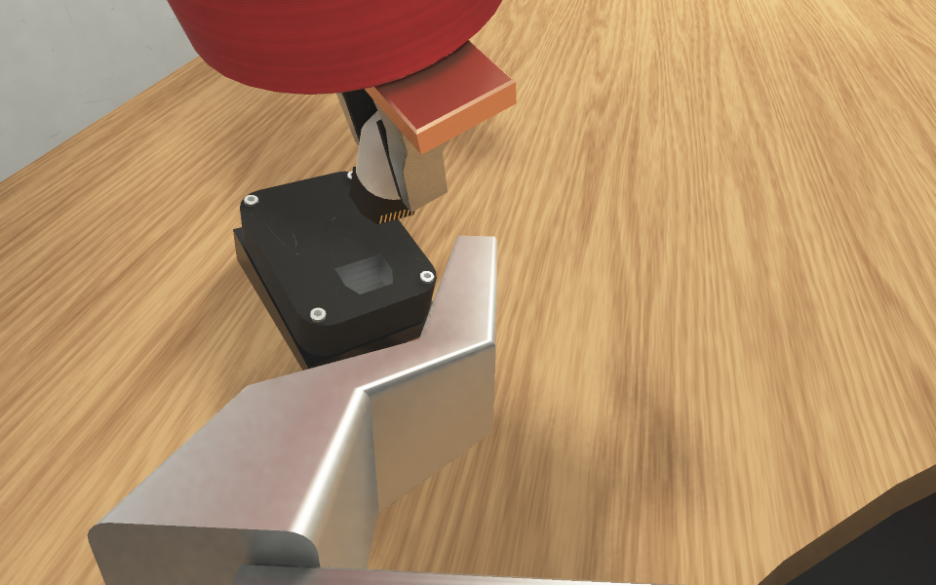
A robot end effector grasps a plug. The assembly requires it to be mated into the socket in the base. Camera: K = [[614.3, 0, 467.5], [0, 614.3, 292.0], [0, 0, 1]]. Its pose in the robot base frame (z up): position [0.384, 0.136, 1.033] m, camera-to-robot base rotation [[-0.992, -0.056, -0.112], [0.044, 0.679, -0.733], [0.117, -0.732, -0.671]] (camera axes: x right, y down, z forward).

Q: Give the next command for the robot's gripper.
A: Tilt the plug's back end 3° left and 3° to the far side, pivoting on its tip. Move the plug 3.3 mm left and 3.7 mm to the far side. Then guide it straight in.
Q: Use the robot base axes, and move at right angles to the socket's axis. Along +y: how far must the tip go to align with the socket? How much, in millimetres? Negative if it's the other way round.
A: -3.7
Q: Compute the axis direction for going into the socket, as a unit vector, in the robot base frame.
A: [0.07, -0.12, -0.99]
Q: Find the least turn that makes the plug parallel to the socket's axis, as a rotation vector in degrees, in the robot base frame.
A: [3, 3, 0]
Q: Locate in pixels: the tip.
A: [385, 204]
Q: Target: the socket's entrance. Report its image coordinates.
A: [367, 274]
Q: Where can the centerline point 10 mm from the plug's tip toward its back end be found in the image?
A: [390, 181]
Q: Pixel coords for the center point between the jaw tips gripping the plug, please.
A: [399, 165]
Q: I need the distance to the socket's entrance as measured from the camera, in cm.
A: 22.4 cm
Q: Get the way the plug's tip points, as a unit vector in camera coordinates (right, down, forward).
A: [-0.25, 0.59, 0.77]
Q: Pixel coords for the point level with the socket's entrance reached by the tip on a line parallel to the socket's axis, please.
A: [375, 283]
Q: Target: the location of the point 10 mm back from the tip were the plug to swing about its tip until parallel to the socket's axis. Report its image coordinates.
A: [388, 179]
